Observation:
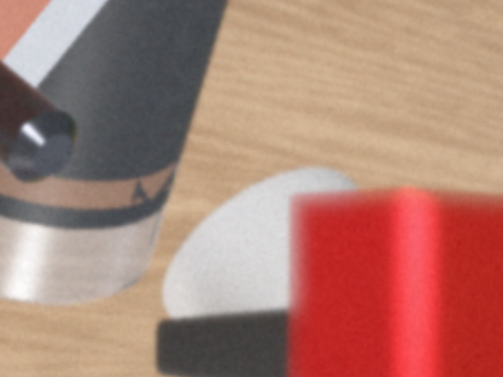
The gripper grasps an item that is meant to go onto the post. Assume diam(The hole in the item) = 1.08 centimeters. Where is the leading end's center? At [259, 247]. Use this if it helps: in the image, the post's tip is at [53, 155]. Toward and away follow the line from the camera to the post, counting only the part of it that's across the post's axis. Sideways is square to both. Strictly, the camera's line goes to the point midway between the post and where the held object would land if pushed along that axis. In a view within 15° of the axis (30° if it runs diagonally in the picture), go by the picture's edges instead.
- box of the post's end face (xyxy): [33, 134, 73, 176]
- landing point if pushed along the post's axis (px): [81, 107]
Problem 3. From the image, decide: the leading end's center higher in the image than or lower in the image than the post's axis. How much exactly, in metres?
0.0049 m higher
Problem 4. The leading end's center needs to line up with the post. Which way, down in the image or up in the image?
down
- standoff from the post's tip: 0.0240 m
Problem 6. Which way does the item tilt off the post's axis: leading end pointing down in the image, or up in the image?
up
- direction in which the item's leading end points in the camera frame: [-0.41, -0.71, 0.58]
